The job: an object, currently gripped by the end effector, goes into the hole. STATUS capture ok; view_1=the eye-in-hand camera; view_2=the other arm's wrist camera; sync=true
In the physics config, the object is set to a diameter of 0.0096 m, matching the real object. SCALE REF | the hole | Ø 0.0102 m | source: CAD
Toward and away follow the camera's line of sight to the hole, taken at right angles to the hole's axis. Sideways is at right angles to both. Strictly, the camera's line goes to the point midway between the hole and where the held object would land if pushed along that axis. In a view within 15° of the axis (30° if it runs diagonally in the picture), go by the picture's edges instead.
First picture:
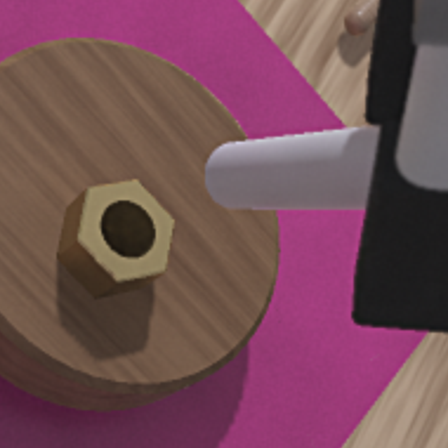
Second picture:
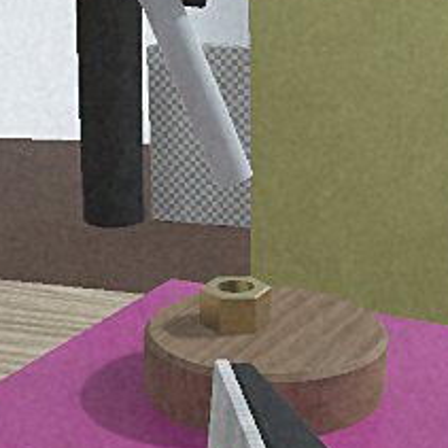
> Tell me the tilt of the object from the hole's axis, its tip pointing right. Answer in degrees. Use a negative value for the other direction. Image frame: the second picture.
21

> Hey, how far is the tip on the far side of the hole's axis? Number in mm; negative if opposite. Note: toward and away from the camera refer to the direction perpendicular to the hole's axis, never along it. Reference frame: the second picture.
-4.3

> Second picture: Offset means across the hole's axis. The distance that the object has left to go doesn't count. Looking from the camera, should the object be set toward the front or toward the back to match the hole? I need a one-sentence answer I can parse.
It should be set toward the back.
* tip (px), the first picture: (234, 175)
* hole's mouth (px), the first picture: (128, 229)
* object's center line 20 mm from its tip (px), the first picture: (293, 172)
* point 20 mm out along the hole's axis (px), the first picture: (179, 187)
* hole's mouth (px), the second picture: (235, 286)
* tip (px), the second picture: (234, 180)
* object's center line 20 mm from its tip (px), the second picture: (205, 107)
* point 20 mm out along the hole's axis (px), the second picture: (235, 213)
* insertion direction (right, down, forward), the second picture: [0.06, 0.94, 0.34]
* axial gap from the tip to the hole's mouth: 30.0 mm
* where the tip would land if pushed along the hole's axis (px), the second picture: (234, 291)
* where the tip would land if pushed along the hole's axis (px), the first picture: (150, 240)
